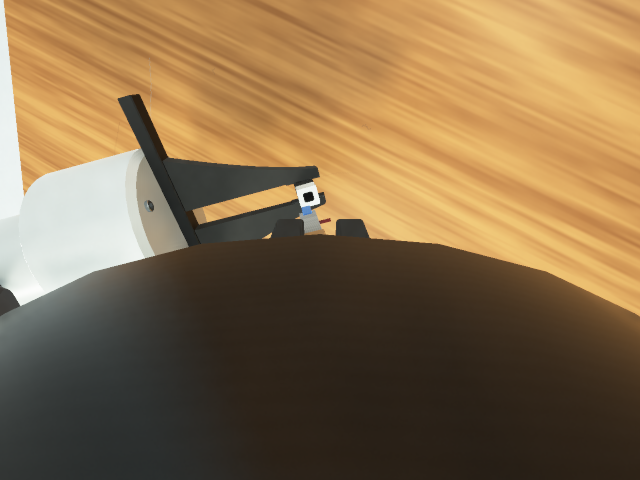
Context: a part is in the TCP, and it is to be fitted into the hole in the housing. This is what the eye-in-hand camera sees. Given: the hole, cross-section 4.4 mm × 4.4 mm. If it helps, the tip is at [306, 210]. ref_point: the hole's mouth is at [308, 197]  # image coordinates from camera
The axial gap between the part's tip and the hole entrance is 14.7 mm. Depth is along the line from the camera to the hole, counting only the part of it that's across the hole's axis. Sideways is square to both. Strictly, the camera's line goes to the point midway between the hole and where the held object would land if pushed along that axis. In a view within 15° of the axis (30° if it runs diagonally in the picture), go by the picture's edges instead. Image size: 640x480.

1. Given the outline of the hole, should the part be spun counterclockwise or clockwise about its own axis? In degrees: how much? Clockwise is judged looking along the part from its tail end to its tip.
Can't tell exactly from this view: somewhere between 21 deg clockwise and 9 deg counterclockwise. I'd look again from closer, or from another side.
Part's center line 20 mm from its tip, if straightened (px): [313, 228]

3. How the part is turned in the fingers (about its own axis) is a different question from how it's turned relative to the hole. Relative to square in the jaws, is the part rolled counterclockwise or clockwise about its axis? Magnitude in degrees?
Unclear from this view: probably between 1 deg counterclockwise and 31 deg counterclockwise. A closer look or another angle would help.
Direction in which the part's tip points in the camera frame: [-0.14, -0.45, 0.88]
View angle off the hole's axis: 19 deg
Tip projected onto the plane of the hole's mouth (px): [302, 199]

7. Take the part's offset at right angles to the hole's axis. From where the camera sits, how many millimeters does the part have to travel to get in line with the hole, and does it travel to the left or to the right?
3.1 mm, to the right

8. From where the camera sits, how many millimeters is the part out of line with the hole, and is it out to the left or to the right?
3.1 mm, to the left
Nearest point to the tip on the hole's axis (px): [313, 207]
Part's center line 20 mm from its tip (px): [312, 230]
